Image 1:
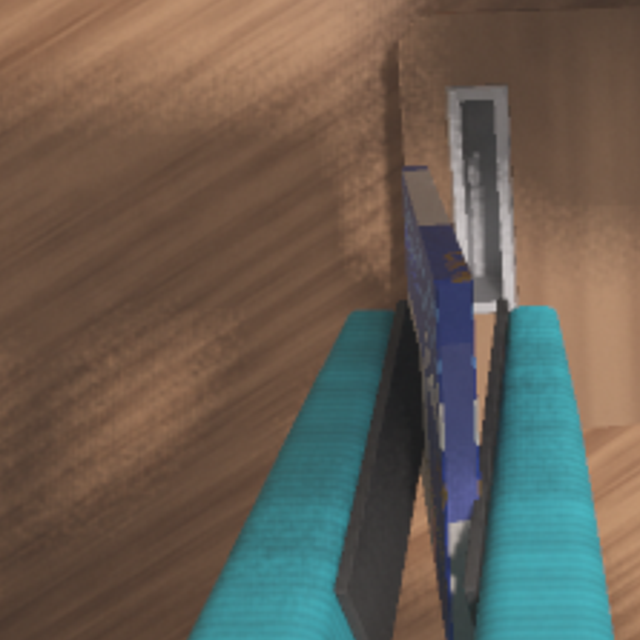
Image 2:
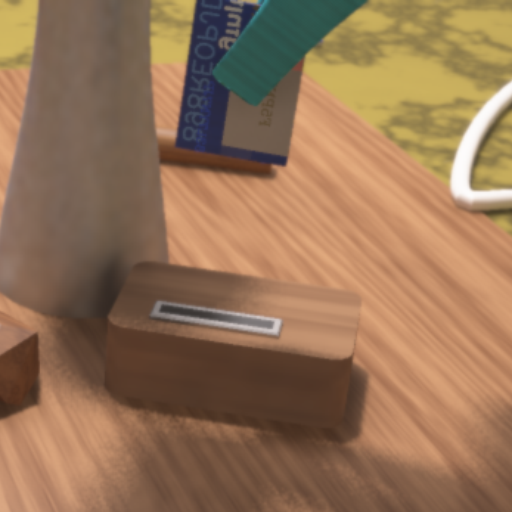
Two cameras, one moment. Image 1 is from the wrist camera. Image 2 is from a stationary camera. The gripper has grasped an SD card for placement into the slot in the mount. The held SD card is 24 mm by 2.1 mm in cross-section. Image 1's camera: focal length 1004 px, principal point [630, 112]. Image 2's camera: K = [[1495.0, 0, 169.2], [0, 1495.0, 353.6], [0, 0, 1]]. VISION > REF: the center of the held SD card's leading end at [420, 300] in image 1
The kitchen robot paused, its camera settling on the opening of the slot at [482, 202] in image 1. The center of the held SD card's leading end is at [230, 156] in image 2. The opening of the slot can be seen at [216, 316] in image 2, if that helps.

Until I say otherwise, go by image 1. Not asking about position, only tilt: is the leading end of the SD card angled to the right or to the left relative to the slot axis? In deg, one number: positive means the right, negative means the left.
-9.6

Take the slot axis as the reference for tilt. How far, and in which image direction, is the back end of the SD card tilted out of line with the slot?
9.6° to the right

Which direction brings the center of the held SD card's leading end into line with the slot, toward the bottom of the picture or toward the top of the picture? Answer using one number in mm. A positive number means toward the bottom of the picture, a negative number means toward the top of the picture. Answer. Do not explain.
-0.2

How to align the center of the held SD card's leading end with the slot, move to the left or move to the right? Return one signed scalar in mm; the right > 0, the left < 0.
3.8

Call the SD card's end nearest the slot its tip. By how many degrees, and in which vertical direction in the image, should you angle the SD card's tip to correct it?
1.8° down

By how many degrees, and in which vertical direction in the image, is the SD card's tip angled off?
1.8° up
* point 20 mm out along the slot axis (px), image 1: [475, 241]
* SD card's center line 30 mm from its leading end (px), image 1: [458, 466]
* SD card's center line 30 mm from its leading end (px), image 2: [252, 13]
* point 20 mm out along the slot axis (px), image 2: [224, 236]
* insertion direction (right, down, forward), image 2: [-0.07, 0.87, 0.48]
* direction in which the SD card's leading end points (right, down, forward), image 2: [-0.14, 0.93, 0.33]
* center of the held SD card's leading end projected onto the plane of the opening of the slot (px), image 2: [214, 324]
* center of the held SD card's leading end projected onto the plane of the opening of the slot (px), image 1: [451, 204]

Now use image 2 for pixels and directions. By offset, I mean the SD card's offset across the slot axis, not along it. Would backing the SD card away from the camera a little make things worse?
No

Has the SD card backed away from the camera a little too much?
No
